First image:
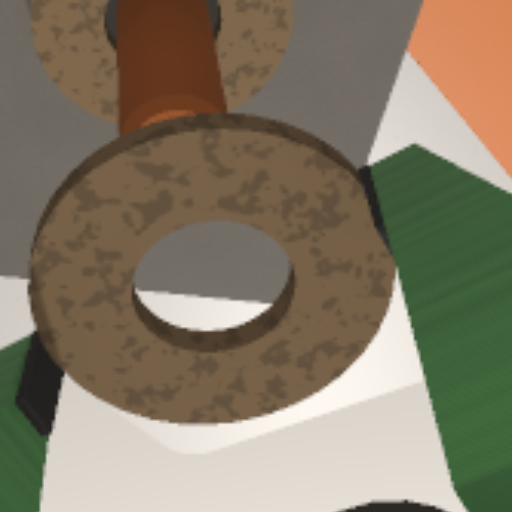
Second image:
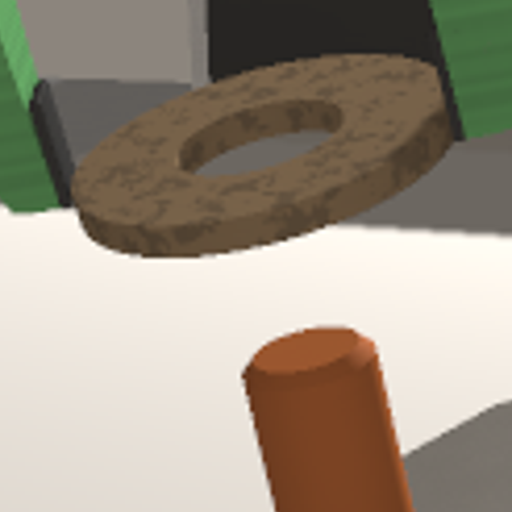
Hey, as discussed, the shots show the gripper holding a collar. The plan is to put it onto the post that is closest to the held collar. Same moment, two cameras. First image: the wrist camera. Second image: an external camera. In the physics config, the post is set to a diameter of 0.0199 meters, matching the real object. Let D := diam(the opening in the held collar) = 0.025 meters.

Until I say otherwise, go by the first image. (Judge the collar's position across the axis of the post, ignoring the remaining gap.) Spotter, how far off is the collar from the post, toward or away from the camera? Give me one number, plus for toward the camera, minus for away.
-5.5 mm
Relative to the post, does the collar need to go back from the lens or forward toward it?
Forward toward the lens, 5.5 mm.
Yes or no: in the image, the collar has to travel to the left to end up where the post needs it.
Yes
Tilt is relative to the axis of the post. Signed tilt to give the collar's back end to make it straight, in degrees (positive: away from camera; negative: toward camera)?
+4°
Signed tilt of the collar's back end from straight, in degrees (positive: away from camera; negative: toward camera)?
-4°
